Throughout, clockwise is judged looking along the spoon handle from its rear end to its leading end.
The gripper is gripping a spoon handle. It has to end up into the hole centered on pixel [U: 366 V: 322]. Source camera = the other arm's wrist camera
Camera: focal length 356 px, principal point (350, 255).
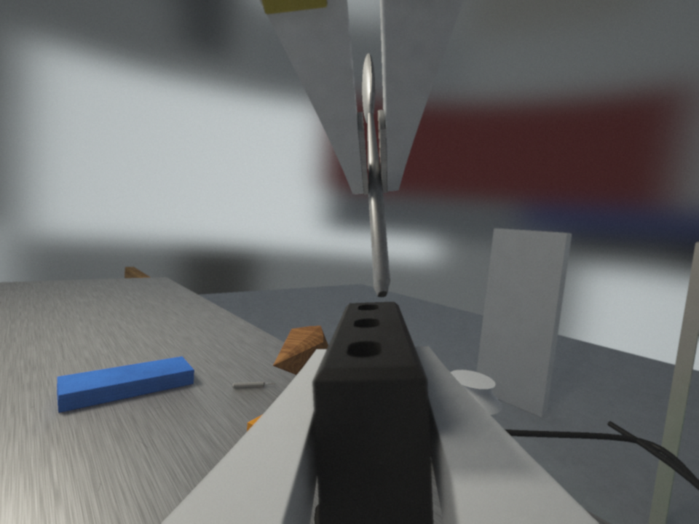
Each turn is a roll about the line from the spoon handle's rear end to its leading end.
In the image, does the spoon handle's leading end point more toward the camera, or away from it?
toward
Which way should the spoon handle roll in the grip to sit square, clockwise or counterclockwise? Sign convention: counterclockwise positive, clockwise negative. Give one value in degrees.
-8
